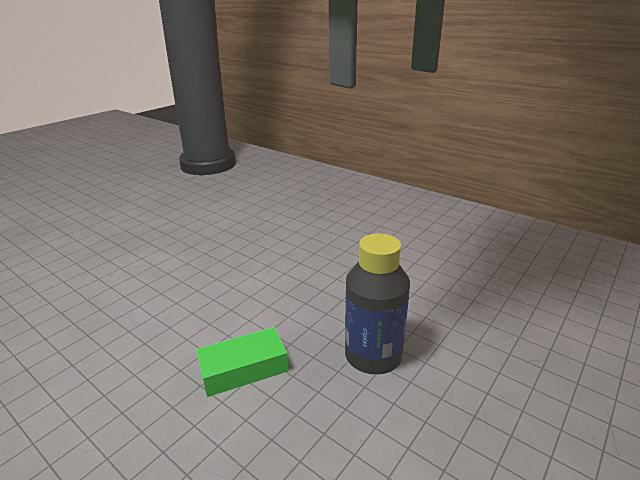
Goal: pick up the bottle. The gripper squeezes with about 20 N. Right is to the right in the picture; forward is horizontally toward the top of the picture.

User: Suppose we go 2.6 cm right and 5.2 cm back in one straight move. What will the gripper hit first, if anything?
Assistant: Nothing
